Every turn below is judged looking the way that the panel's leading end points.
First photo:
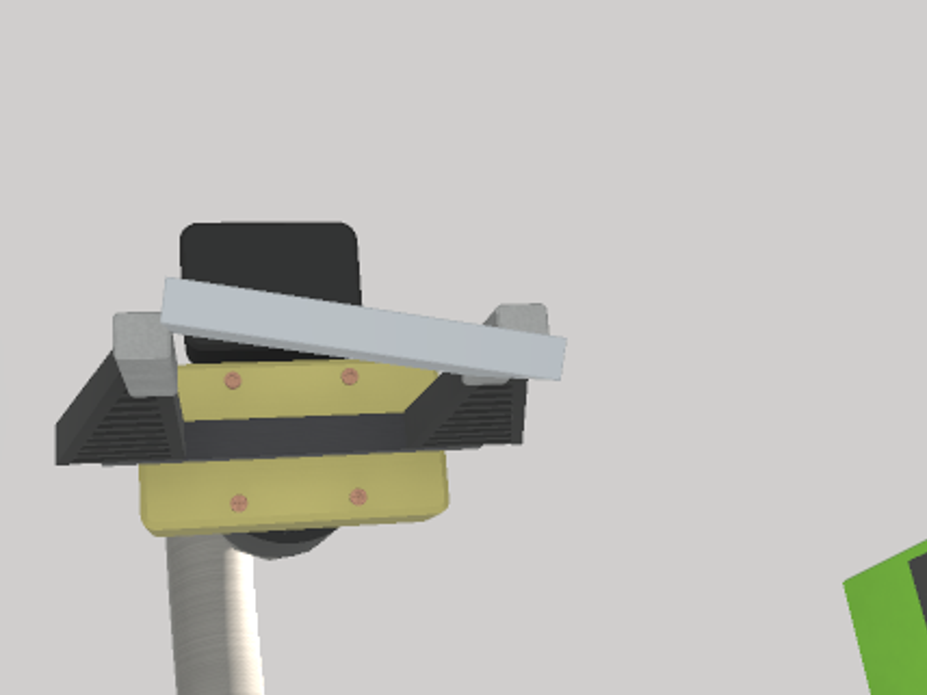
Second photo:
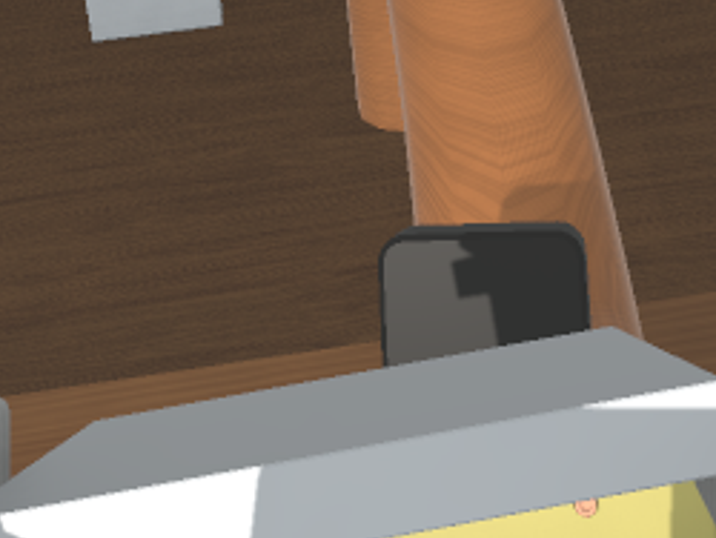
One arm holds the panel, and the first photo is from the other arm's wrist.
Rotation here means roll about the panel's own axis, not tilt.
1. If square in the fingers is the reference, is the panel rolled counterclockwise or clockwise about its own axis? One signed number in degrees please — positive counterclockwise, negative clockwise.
+10
